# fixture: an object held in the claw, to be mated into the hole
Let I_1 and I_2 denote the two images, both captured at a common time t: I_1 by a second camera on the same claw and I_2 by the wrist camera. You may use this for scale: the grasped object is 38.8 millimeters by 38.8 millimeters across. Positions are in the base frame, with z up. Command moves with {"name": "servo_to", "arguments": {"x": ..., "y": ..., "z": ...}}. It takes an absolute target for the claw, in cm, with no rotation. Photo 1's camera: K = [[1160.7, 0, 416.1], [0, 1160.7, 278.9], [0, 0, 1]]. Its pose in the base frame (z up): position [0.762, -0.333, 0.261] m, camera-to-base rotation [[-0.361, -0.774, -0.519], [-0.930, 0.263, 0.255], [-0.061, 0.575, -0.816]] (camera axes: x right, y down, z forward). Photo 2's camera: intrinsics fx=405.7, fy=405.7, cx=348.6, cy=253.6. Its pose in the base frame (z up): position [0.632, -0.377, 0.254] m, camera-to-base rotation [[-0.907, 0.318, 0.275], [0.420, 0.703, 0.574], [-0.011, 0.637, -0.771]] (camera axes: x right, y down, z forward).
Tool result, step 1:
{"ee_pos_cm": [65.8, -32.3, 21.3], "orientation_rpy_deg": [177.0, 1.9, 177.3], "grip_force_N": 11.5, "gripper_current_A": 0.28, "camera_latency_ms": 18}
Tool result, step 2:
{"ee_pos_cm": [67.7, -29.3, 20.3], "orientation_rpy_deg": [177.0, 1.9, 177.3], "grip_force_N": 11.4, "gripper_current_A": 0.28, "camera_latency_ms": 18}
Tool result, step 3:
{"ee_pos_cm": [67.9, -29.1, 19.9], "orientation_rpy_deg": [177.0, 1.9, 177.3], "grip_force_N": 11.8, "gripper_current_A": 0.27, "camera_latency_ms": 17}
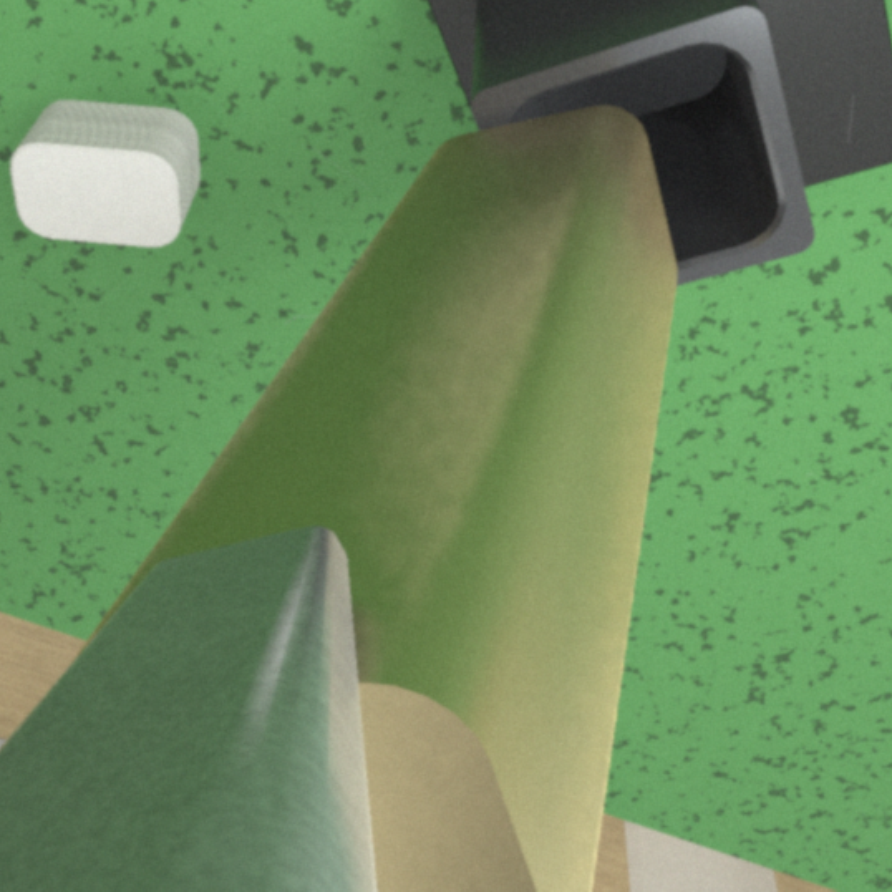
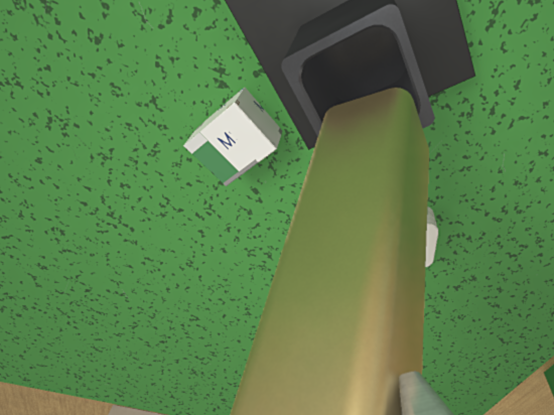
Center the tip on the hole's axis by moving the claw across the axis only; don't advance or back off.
{"name": "servo_to", "arguments": {"x": 67.9, "y": -30.9, "z": 19.9}}
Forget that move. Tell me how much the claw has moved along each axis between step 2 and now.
[0.2, 0.2, -0.4]
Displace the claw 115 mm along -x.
{"name": "servo_to", "arguments": {"x": 56.4, "y": -29.1, "z": 19.9}}
